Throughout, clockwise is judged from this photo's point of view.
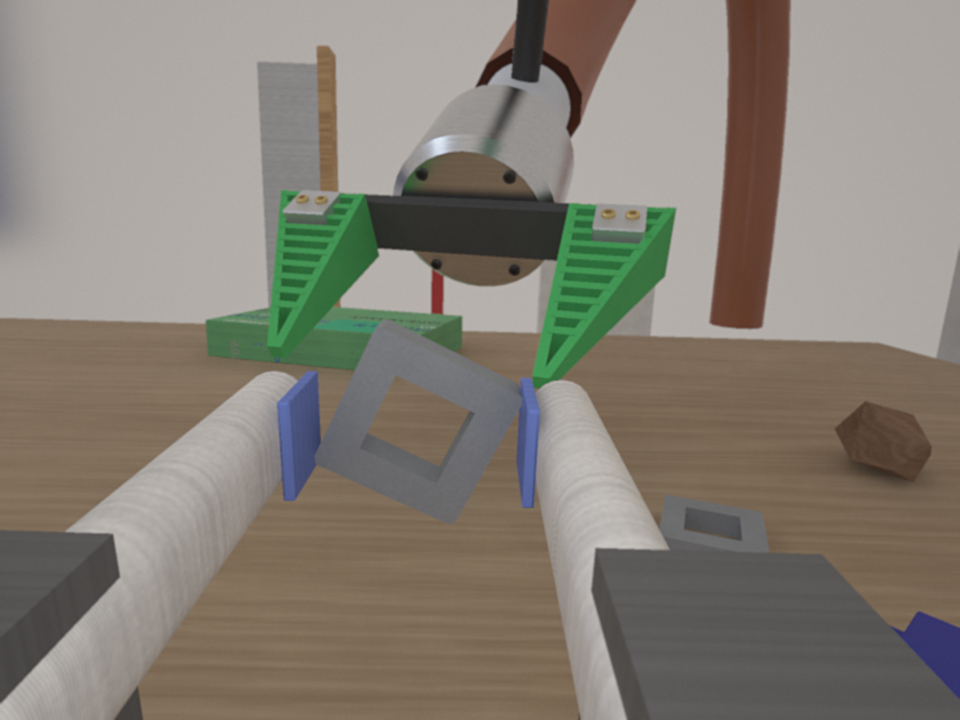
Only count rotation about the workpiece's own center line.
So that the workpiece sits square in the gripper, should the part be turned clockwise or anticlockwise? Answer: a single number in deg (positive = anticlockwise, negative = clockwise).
25.3
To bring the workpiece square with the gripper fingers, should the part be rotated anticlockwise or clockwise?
anticlockwise
